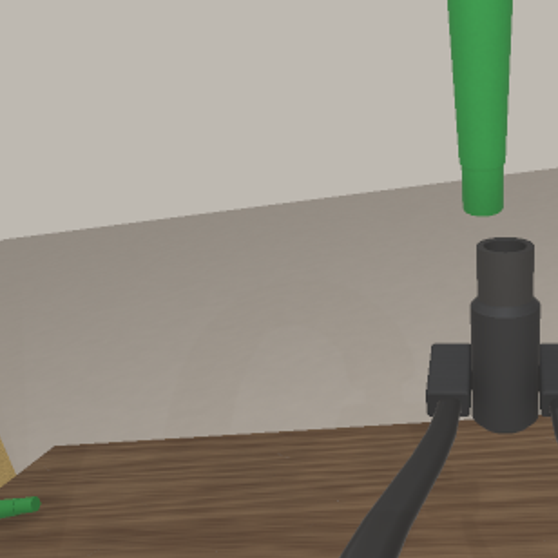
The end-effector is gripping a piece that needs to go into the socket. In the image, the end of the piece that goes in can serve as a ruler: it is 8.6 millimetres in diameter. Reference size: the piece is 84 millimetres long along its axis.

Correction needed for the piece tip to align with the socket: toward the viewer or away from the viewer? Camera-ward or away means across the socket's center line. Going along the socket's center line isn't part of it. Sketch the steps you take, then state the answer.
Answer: Leading end at (483, 208), socket at (505, 245)
Gap along the axis ≈ 6.5 mm
Pushed straight in, it lands at (483, 238)
Its miss has a component of 7.0 px away from the viewer
Scale that way ≈ 1.41 px/mm
Offset = 7.0 / 1.41 = 5.0 mm
So: toward
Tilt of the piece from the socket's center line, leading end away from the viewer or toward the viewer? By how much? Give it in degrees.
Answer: 8 degrees away
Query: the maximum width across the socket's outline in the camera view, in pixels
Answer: 42
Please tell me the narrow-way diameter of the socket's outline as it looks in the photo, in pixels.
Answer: 13
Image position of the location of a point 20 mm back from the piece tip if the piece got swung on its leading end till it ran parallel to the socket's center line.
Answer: (482, 112)
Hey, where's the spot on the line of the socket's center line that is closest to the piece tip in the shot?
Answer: (505, 214)
